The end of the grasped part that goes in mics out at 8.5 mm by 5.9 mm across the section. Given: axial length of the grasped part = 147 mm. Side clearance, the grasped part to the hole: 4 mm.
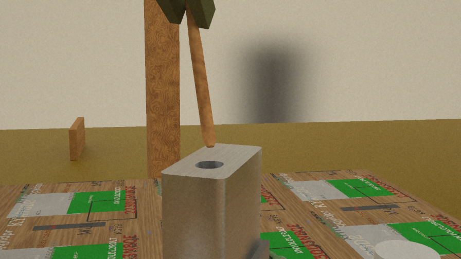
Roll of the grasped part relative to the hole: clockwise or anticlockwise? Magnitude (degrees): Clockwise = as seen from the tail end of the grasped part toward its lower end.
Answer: Hard to tell from this view: somewhere between 5° clockwise and 23° anticlockwise. A closer look or another angle would help.
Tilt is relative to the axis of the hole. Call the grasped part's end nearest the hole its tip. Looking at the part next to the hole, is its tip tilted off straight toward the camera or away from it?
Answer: Its tip is tilted off toward the camera.
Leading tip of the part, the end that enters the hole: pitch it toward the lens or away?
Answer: Away
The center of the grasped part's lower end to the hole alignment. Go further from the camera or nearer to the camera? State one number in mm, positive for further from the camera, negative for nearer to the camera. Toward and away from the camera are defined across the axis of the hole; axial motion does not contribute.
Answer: 2.9
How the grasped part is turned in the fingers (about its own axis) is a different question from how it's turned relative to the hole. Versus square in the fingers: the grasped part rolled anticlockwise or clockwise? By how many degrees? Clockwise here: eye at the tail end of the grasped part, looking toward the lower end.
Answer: Hard to tell from this view: probably between 7° clockwise and 21° anticlockwise. A closer look or another angle would help.
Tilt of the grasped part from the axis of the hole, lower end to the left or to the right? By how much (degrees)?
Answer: 8° right
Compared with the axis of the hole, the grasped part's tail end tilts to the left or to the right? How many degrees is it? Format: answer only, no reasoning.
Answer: 8° left
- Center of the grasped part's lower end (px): (210, 146)
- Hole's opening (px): (209, 164)
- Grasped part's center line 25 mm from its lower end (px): (203, 99)
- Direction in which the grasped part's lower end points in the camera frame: [0.15, 0.96, -0.25]
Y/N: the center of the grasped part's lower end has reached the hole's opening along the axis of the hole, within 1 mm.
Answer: No
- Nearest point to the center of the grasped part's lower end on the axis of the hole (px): (209, 145)
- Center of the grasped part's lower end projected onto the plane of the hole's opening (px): (210, 166)
